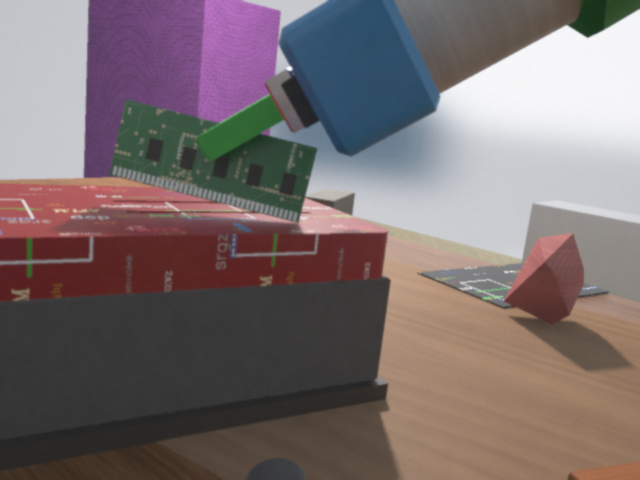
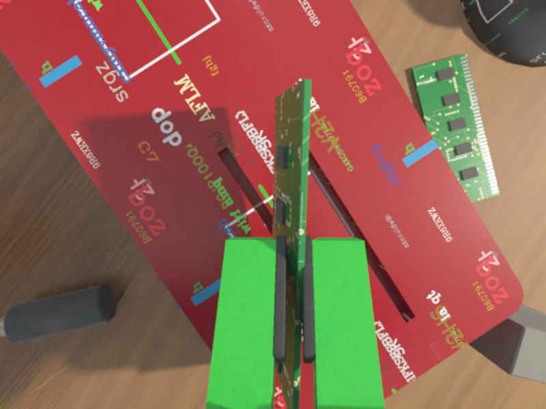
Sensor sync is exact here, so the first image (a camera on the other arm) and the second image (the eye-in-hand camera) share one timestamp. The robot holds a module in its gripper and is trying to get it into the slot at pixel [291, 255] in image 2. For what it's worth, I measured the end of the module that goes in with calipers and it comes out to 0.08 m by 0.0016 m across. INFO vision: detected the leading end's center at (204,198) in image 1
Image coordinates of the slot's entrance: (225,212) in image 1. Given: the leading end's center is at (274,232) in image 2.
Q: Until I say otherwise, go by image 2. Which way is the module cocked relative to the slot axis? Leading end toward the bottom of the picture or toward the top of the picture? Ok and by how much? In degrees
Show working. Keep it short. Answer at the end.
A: Leading end at (274,232)
30 mm back along its center line: (299,268)
If it were straight, that would be at (281,251)
The difference has a component of 18.1 px toward the bottom of the picture
At about 4.46 px/mm, that's 18.1 / 4.46 = 4.1 mm
Its tail end leans asin(4.1 / 30) = 8° that way, so its leading end points toward the top of the picture
Final answer: up, 8°

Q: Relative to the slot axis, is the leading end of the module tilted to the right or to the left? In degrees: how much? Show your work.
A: Leading end at (274,232)
30 mm back along its center line: (299,268)
If it were straight, that would be at (281,251)
The difference has a component of 17.7 px to the right
At about 4.49 px/mm, that's 17.7 / 4.49 = 3.9 mm
Its tail end leans asin(3.9 / 30) = 7° that way, so its leading end points to the left
Final answer: left, 7°

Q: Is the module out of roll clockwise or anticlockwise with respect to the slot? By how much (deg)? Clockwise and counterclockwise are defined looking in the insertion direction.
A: clockwise, 33°

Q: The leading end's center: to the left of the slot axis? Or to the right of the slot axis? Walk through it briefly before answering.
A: Leading end at (274,232), slot at (291,255)
Gap along the axis ≈ 5.6 mm
Pushed straight in, it lands at (273,230)
Its miss has a component of 17.7 px to the left
Scale that way ≈ 3.04 px/mm
Offset = 17.7 / 3.04 = 5.8 mm
Final answer: left

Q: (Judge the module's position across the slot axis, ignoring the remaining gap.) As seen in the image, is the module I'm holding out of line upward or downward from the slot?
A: upward
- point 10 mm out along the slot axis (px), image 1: (227,188)
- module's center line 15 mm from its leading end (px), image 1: (212,163)
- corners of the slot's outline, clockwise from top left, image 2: (216,152), (227,146), (362,352), (352,358)
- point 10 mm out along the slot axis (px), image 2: (294,262)
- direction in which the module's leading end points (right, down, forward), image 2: [-0.18, -0.19, 0.97]
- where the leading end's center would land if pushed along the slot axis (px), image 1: (203,212)
